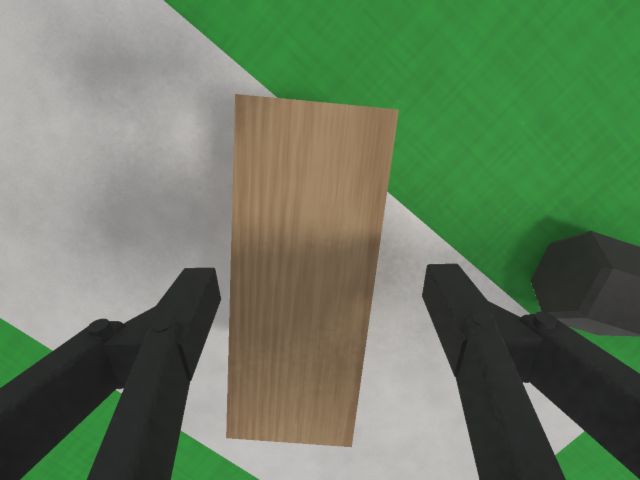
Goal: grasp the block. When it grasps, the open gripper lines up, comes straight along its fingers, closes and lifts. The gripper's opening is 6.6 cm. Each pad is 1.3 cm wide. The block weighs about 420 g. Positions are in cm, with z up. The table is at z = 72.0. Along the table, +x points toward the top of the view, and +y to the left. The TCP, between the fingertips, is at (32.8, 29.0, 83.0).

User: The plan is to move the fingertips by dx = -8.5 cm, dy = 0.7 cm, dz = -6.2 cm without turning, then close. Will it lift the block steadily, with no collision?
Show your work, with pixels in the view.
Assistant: Open fingertips: (248, 386) and (368, 385)
Their height above the table: 4.8 cm
Way in: a finger hits the block at (241, 398).
Answer: No

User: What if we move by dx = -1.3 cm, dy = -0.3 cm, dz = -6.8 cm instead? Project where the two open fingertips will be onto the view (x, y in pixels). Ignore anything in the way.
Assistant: (262, 258) and (390, 256)

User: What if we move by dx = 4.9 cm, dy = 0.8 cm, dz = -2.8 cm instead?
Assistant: (208, 128) and (390, 125)

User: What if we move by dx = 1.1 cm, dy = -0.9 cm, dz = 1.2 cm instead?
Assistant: (235, 263) and (471, 259)

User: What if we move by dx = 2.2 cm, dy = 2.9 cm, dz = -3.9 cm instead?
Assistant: (169, 198) and (330, 195)

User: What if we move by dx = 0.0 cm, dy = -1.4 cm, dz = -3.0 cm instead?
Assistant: (274, 256) and (438, 253)

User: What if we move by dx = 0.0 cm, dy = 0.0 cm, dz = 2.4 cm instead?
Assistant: (193, 319) and (450, 315)

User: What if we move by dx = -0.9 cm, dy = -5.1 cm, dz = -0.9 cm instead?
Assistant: (371, 296) and (558, 293)

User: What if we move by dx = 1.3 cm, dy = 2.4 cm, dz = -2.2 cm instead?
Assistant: (167, 230) and (344, 227)
